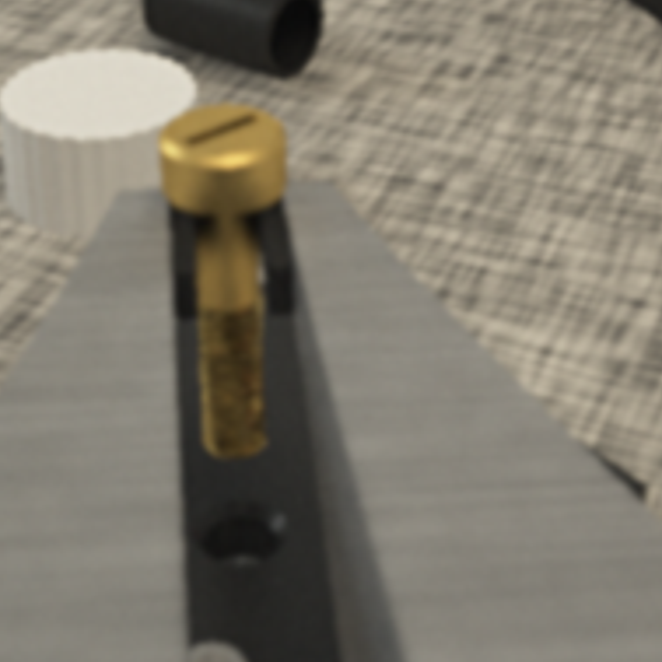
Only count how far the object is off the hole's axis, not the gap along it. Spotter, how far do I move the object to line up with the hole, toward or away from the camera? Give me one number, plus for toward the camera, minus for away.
+4.6 mm
